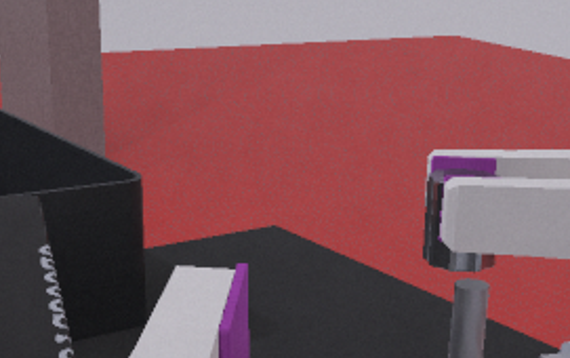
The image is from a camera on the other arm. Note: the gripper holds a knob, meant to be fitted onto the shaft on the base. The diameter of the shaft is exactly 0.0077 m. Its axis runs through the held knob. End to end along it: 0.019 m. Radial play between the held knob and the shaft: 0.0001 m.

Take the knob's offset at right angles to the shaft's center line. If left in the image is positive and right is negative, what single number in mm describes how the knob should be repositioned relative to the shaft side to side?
-3.4 mm
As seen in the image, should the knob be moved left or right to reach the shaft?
Right
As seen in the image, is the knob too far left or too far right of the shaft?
Too far left
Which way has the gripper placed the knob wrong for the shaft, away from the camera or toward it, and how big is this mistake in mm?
Away from the camera, 4.2 mm.
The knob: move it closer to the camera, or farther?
Closer
